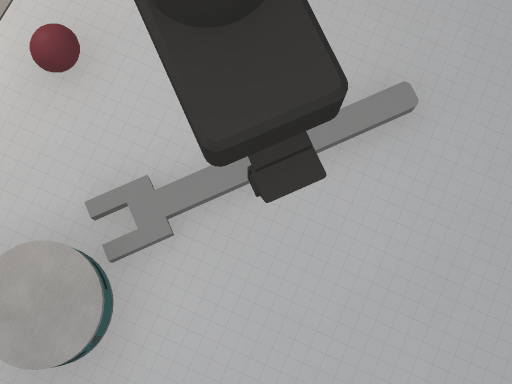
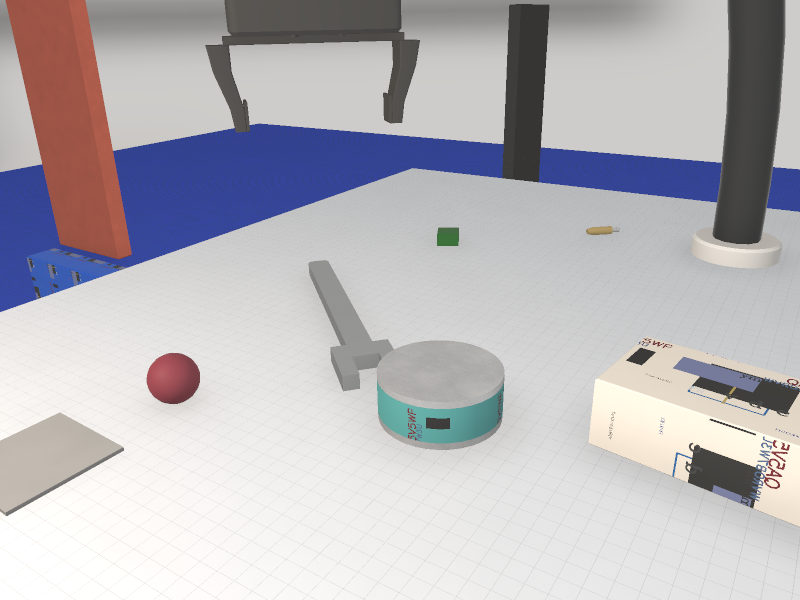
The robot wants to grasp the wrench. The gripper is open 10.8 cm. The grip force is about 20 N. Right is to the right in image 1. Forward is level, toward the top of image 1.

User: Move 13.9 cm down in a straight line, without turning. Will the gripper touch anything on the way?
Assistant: No
